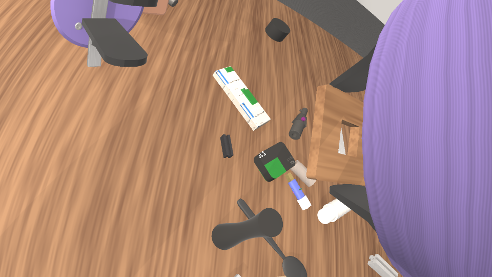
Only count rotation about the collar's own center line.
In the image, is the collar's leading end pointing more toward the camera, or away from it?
Away
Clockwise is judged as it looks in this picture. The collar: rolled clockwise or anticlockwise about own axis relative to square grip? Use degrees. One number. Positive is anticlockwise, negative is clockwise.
-11
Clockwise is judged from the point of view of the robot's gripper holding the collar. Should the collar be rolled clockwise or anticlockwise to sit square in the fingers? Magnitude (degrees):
11 degrees anticlockwise
